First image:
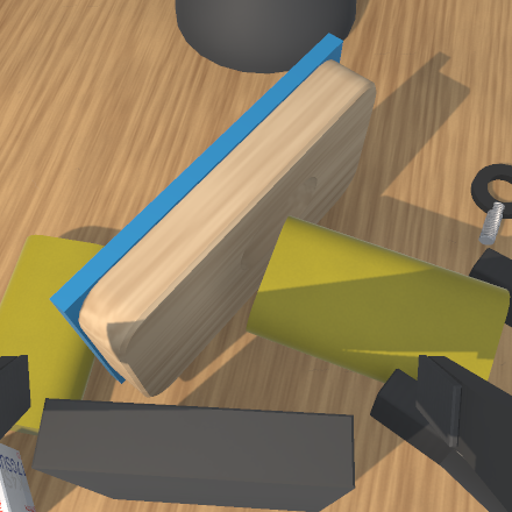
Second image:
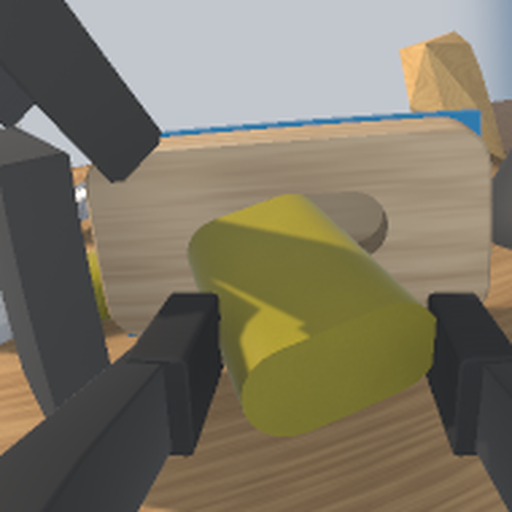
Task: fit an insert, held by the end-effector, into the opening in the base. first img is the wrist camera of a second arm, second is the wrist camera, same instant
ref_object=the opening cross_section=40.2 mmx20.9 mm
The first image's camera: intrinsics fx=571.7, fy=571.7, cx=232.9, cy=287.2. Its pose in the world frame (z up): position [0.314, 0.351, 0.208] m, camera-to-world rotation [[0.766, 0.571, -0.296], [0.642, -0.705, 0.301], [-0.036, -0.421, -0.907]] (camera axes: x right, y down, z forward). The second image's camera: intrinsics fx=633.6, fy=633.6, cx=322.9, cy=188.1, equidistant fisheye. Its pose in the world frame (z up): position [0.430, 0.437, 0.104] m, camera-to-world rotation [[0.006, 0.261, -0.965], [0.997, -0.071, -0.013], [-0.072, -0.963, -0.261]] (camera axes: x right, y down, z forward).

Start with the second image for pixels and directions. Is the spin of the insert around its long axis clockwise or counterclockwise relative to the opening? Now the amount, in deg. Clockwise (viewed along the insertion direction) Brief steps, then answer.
Across its leading end, its midline runs from (190, 265) to (320, 216)
Matched to the opening, that would run from (186, 252) to (322, 228)
So it's rolled about 11° counterclockwise
So: Counterclockwise, 11°

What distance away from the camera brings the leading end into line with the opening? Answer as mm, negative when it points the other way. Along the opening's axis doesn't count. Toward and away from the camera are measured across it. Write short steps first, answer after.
The second image: leading end at (256, 240), opening at (318, 228)
The first image: leading end at (268, 273), opening at (279, 223)
Let g be the gap along the axis, d the offset away from the second image's camera, and s the offset to the right in the second image
s ≈ -16.6 mm
In the second image it looks 3.7 mm out along the axis: 0.32 g + 0.94 d + 0.13 s = 3.7
In the first image it looks 5.9 mm out along the axis: 0.95 g + 0.23 d + 0.19 s = 5.9
Solving: g = 8.7 mm, d = 3.3 mm
So: -3.3

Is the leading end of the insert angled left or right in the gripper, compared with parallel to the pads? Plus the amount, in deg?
Left, 19°

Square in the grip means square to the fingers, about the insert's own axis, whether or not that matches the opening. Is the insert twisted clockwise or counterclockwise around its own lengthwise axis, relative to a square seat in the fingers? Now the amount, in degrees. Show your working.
Across its leading end, its midline runs from (190, 265) to (320, 216)
Square in the fingers, that would run from (186, 248) to (323, 232)
So it's rolled about 15° counterclockwise
So: Counterclockwise, 15°

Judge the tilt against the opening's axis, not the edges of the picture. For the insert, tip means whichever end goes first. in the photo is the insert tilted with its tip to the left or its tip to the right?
left
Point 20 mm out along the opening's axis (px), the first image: (329, 257)
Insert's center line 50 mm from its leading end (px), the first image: (423, 328)
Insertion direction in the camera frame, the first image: [-0.76, -0.58, 0.30]
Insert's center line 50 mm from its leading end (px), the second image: (313, 325)
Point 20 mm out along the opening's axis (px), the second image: (317, 253)
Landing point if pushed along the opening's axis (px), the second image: (259, 230)
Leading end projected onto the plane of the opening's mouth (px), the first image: (246, 257)
